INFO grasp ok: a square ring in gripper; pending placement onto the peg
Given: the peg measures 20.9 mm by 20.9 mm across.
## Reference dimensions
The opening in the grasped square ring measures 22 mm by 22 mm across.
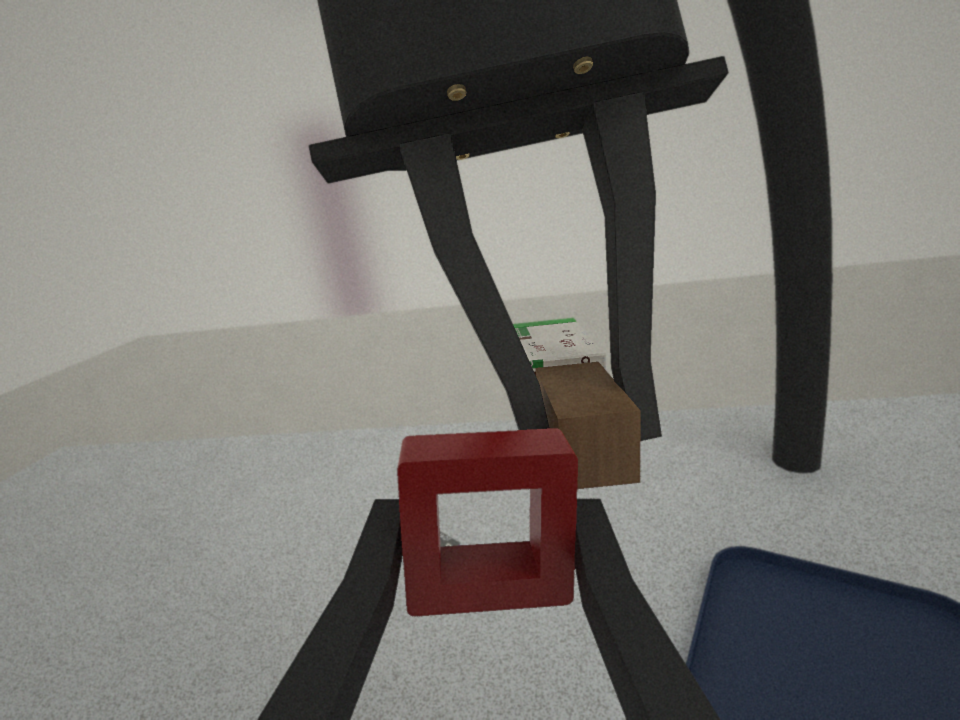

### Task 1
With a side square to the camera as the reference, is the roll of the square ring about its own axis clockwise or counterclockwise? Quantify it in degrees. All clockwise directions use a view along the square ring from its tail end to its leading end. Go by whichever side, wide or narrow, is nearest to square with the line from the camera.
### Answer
7° clockwise

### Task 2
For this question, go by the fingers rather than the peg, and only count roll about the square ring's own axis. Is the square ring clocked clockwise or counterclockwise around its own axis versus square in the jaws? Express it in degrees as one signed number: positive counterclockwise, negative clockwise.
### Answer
0

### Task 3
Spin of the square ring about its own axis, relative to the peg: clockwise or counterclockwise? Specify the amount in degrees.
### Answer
5° clockwise

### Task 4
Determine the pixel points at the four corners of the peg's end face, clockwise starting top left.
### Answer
[558, 419], [640, 410], [640, 482], [561, 491]

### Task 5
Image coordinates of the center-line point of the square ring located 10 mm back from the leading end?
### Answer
[488, 527]

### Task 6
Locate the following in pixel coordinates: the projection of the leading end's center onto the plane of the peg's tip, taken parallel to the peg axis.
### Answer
[482, 479]

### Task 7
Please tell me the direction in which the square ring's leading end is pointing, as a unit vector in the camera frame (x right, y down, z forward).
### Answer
[-0.08, -0.25, 0.96]

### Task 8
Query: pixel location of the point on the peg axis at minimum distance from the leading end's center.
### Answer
[612, 473]

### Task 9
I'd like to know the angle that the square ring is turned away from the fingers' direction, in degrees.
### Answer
15

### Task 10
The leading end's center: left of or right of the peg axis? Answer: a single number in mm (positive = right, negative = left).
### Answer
-31.4

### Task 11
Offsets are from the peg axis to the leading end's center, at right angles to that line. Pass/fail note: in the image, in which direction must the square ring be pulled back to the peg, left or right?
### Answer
Right

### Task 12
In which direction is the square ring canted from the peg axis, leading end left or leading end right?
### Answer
left

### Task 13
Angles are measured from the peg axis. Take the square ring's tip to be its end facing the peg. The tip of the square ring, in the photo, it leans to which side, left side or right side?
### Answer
left

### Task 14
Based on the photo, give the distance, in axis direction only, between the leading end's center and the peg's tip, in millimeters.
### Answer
10.8

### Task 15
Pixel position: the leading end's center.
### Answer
[484, 503]

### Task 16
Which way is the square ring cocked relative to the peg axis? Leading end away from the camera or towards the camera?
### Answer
away

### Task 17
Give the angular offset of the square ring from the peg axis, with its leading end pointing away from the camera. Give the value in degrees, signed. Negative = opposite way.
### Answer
2

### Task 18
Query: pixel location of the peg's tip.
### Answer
[600, 451]

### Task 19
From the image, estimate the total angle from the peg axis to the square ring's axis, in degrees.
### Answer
4
